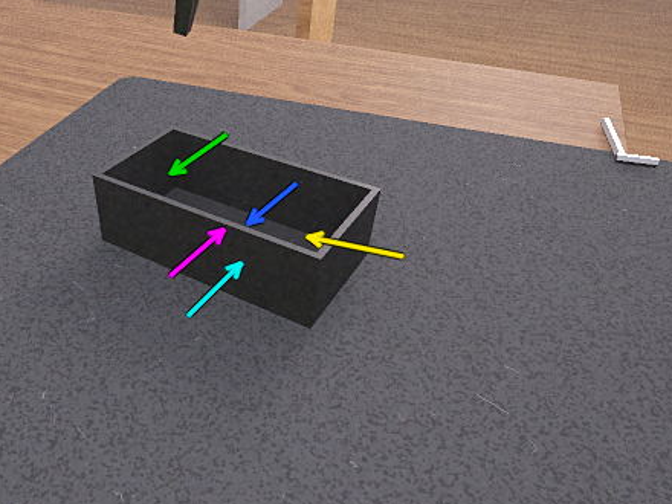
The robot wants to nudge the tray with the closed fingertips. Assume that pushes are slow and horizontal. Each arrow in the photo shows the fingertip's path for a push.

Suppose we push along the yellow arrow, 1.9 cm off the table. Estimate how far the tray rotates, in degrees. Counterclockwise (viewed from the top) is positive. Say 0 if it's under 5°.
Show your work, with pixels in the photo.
The push goes from (401, 256) to (308, 237).
In the photo, it goes mostly left.
The center of mass is at (233, 223).
The push's line passes through the center of mass.
Pushing left, through the center of mass, slides it with almost no turn.
Answer: 0
